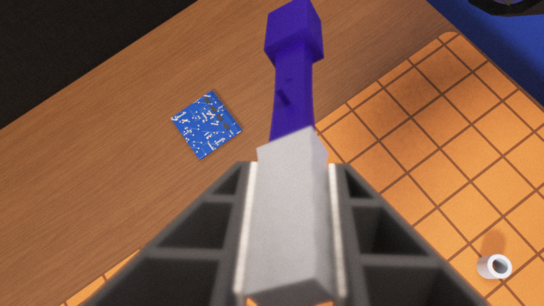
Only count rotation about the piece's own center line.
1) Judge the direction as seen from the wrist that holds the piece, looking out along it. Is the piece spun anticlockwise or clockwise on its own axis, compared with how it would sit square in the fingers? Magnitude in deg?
29° anticlockwise
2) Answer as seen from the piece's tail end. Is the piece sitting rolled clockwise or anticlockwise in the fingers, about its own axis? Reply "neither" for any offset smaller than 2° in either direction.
anticlockwise
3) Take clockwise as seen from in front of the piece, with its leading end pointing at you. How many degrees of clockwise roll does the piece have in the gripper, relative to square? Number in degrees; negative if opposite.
29
